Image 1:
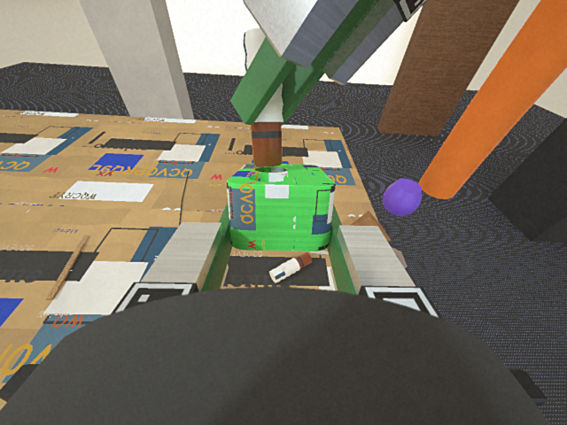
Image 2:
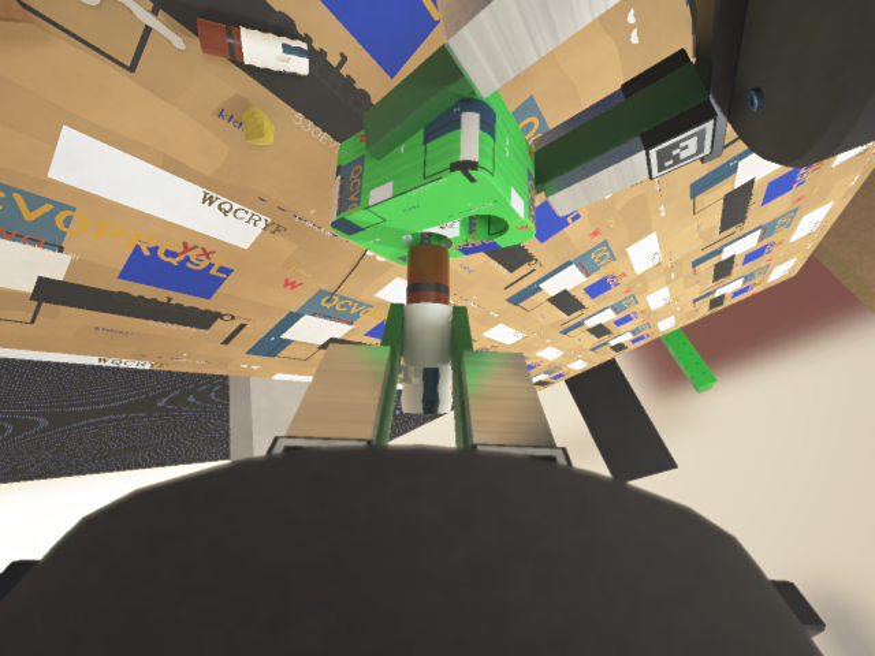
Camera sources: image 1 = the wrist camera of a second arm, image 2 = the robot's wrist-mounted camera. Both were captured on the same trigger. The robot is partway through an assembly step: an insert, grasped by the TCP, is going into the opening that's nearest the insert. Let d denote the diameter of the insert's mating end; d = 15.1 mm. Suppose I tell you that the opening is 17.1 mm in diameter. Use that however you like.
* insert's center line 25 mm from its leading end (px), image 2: (427, 321)
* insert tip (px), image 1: (268, 164)
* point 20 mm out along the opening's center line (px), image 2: (425, 298)
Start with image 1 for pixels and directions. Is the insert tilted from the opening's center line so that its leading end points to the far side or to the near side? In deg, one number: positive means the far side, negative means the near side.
0.2
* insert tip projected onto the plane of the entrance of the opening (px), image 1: (268, 169)
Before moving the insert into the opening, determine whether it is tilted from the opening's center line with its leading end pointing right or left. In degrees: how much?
right, 2.8°
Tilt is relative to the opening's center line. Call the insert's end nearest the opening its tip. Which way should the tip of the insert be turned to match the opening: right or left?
Left
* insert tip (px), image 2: (428, 251)
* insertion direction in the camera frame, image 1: [-0.02, 0.94, 0.35]
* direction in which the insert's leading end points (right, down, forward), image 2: [0.01, -0.99, 0.15]
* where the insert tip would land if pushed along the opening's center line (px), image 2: (428, 245)
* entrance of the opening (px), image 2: (428, 243)
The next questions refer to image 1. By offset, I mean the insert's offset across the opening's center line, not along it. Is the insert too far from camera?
Yes
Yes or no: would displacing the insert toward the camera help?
Yes
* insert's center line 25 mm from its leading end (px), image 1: (265, 112)
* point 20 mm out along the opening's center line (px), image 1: (271, 128)
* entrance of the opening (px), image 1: (271, 169)
